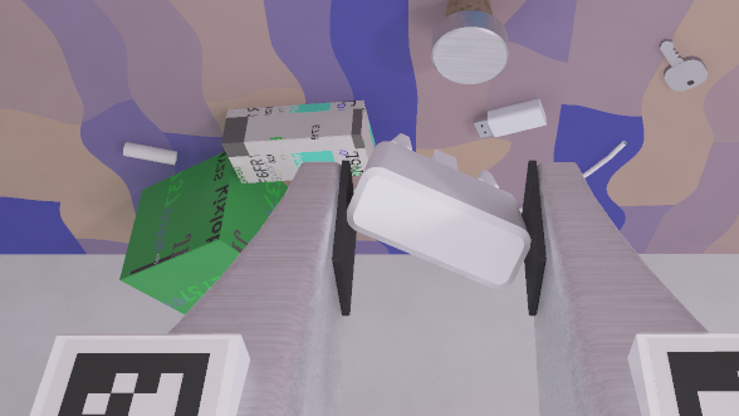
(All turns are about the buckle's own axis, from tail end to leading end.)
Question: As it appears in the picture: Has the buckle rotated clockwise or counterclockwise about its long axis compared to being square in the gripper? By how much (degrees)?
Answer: Clockwise, 23.9 degrees

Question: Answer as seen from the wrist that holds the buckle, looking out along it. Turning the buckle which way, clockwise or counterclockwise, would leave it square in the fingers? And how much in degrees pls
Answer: Counterclockwise, 23.9 degrees
